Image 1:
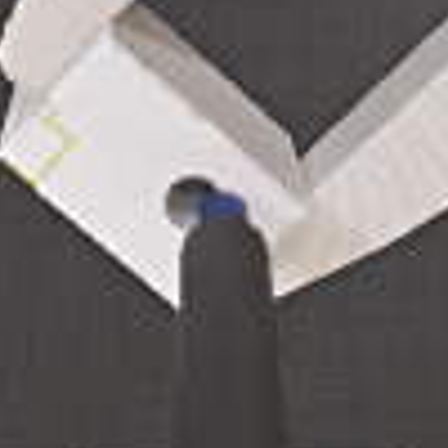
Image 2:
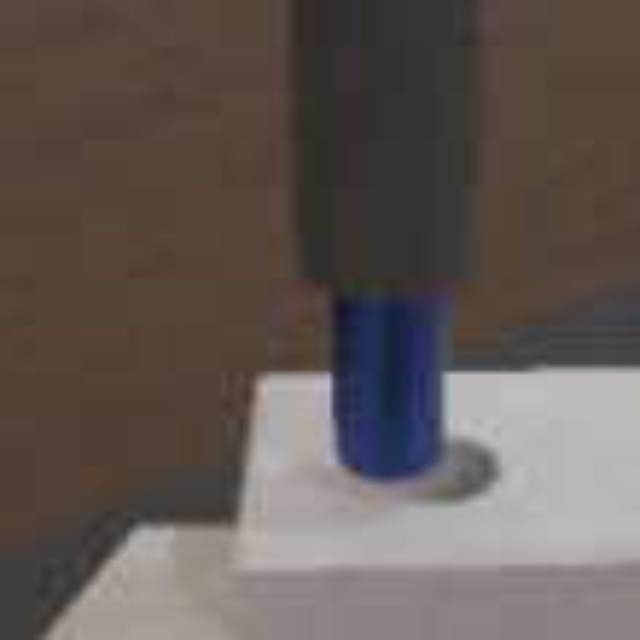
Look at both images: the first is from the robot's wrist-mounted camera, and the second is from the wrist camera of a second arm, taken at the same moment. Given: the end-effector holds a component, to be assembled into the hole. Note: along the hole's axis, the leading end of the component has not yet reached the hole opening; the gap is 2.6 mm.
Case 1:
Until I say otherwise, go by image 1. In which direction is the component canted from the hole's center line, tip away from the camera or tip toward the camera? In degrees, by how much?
0°

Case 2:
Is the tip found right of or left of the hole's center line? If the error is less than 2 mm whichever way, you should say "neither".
Right

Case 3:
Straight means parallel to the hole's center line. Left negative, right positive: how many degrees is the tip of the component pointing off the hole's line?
2°

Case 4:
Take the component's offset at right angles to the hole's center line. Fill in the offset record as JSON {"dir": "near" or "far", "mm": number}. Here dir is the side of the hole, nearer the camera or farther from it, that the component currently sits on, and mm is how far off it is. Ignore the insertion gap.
{"dir": "far", "mm": 0.7}

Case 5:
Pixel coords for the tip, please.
(223, 214)

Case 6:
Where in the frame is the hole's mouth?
(193, 204)

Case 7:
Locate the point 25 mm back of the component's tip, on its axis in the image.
(226, 299)

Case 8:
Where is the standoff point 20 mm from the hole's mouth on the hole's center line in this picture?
(198, 267)

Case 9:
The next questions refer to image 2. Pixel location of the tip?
(389, 453)

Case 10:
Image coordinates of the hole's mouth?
(437, 468)

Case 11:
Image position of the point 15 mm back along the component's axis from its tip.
(386, 231)

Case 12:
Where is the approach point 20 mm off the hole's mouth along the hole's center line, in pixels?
(432, 179)

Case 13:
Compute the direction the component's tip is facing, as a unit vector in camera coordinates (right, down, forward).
[-0.01, 0.89, 0.45]

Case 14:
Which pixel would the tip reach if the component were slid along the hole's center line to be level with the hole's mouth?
(390, 489)

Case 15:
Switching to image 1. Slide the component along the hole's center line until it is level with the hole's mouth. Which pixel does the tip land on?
(222, 206)
